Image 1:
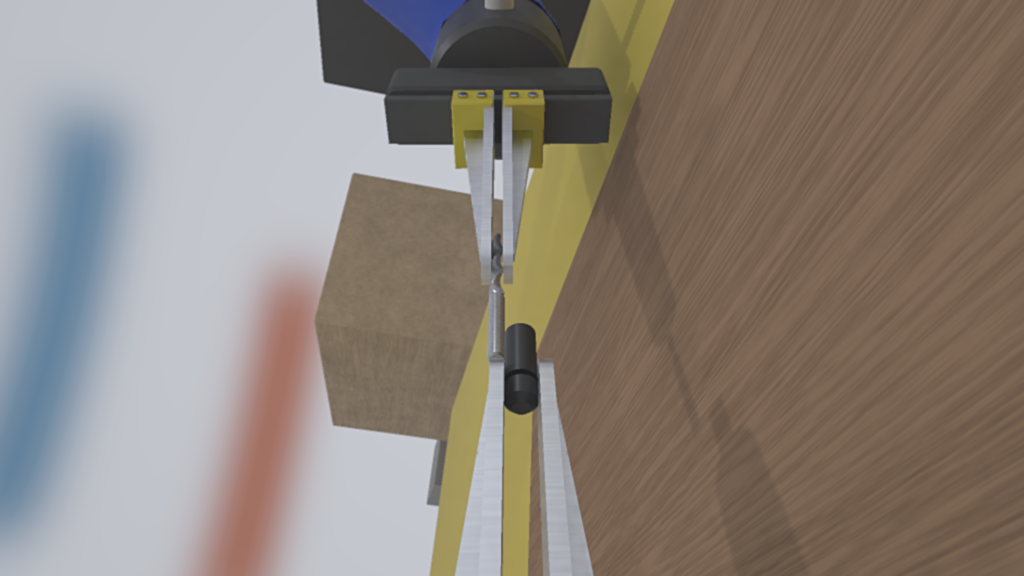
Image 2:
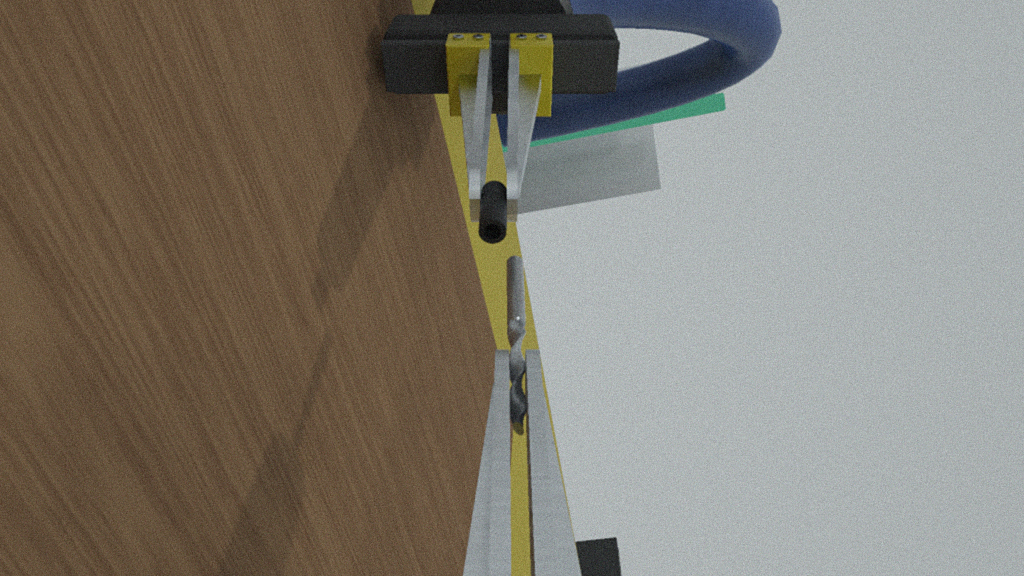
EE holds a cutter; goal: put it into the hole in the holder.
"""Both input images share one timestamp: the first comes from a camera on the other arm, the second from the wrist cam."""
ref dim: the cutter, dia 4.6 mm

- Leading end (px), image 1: (496, 359)
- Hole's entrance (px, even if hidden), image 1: (520, 334)
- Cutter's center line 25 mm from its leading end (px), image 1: (496, 300)
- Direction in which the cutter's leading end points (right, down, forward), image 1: [0.01, 0.59, -0.81]
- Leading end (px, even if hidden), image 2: (514, 261)
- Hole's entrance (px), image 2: (492, 231)
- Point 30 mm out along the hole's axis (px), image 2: (489, 299)
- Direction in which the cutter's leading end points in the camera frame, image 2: [-0.01, -0.62, 0.78]
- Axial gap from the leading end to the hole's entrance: 1 mm
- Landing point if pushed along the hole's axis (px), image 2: (514, 260)
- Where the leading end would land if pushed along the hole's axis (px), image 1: (496, 361)
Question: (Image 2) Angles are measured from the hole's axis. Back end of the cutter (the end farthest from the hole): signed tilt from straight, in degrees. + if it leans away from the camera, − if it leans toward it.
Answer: 2°
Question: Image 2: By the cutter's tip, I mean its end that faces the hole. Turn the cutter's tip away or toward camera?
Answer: away
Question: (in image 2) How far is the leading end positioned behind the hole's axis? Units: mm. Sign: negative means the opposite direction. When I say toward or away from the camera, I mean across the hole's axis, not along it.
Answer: +9
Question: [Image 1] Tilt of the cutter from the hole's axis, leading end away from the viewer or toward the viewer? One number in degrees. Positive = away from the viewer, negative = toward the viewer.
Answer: -2
